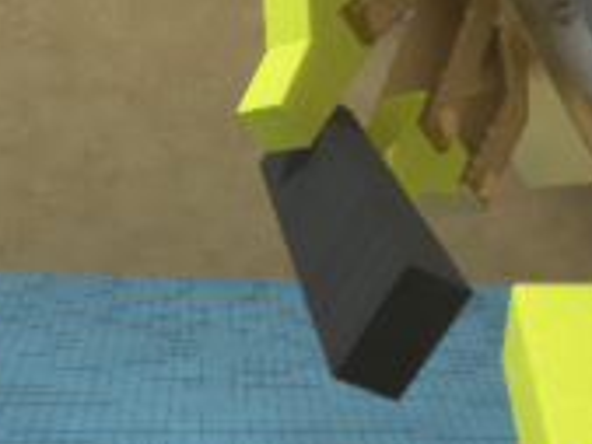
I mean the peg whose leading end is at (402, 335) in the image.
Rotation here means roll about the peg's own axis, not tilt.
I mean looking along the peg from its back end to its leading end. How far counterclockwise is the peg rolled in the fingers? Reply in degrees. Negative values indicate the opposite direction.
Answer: -24
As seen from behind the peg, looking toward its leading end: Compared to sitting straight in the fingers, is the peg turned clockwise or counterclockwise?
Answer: Clockwise
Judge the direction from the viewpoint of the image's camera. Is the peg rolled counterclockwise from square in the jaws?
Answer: Yes
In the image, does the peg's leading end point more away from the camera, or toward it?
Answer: Toward
